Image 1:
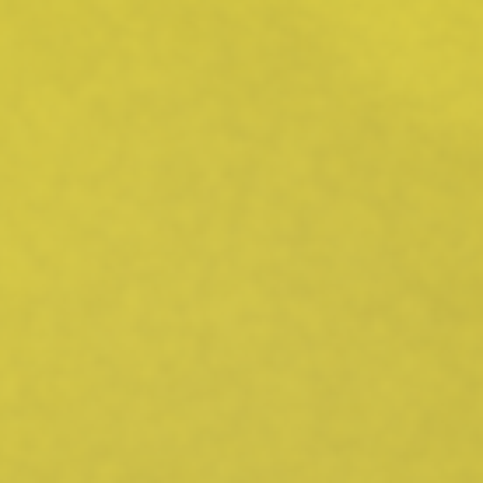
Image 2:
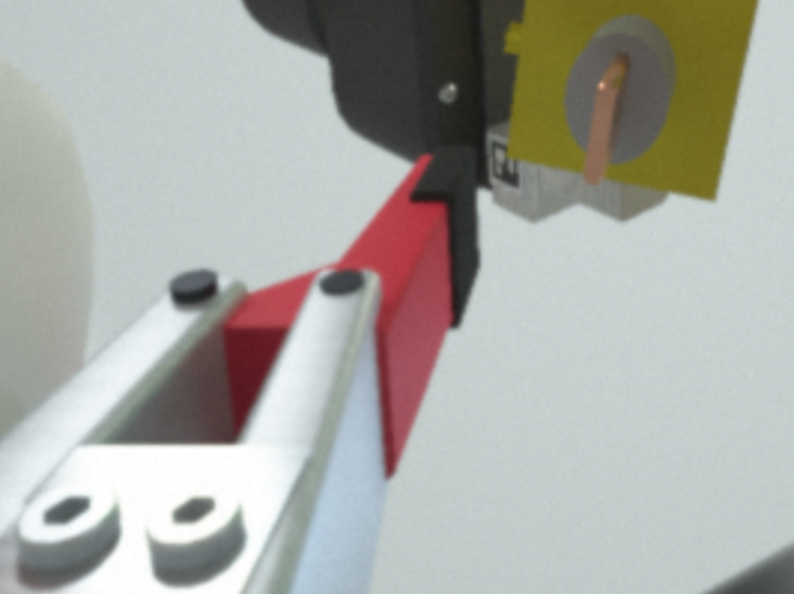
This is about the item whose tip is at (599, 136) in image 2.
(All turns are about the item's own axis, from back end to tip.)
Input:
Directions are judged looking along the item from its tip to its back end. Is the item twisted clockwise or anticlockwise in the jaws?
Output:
Clockwise
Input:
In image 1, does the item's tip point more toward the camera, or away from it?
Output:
Away
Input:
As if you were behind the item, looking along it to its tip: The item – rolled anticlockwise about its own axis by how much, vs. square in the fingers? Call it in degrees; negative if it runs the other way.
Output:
9
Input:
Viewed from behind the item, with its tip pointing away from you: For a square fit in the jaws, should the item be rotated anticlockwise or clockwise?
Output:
Clockwise
